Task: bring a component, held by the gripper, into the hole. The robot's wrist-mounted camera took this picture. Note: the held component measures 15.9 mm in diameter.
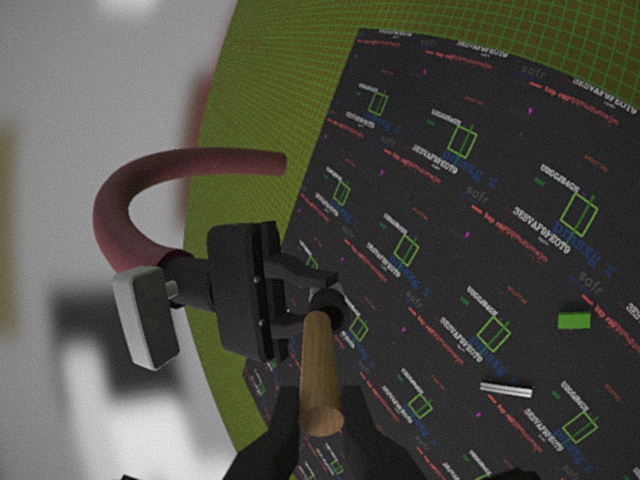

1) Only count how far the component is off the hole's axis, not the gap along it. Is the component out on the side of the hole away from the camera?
Yes
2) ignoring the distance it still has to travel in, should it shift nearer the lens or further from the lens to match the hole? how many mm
nearer the lens, 1.4 mm
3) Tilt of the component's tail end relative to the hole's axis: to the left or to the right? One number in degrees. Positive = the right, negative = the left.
0
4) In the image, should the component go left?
No
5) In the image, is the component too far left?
Yes
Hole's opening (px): (329, 319)
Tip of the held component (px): (317, 322)
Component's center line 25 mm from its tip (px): (317, 342)
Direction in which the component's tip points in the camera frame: [-0.02, -0.16, 0.99]
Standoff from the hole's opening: 1.1 mm
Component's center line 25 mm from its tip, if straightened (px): (317, 343)
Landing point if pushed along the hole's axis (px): (317, 321)
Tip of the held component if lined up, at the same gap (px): (329, 319)
